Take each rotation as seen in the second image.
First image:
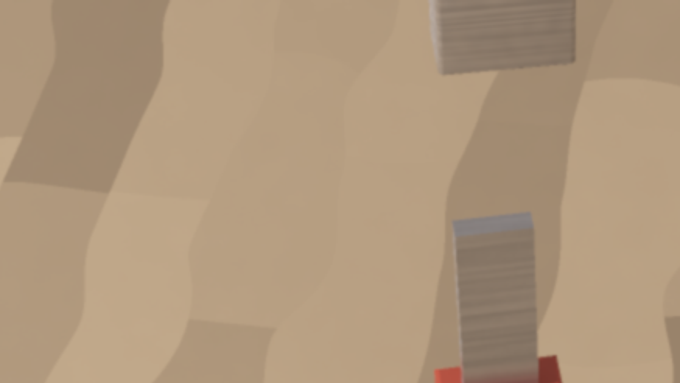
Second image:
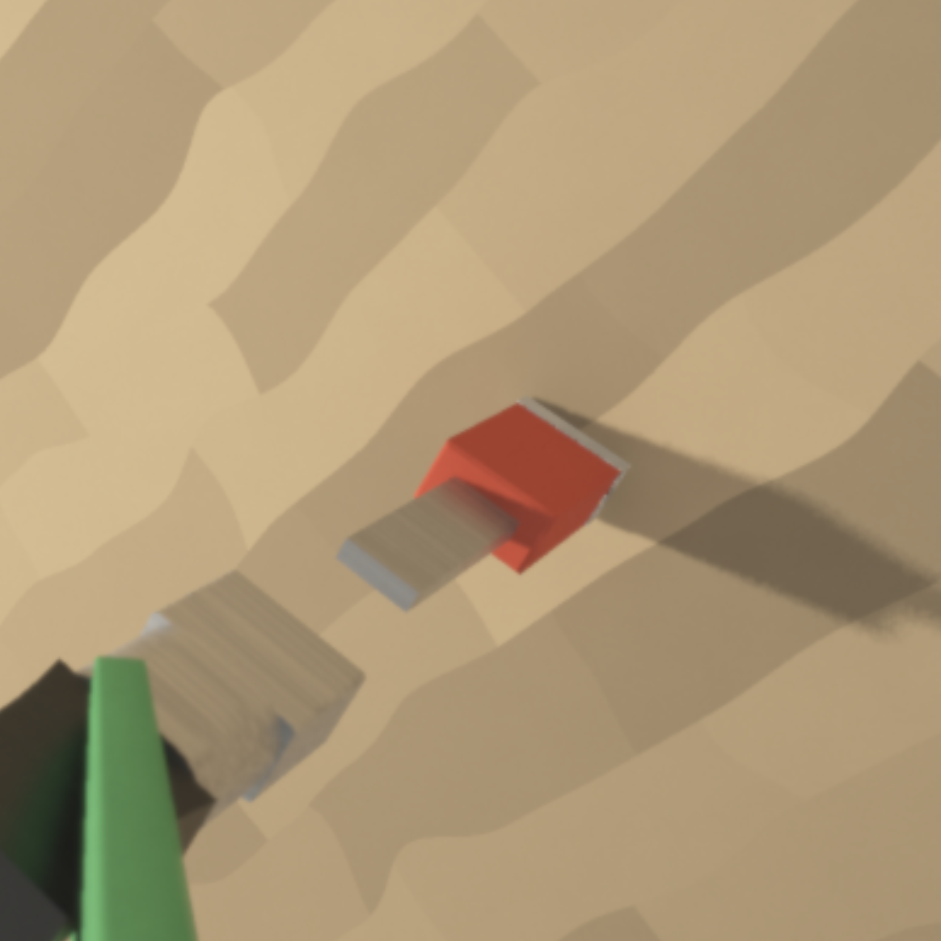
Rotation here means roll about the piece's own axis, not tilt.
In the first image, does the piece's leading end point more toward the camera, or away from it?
Away
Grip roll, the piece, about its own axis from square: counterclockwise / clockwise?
Clockwise
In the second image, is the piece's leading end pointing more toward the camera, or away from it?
Away
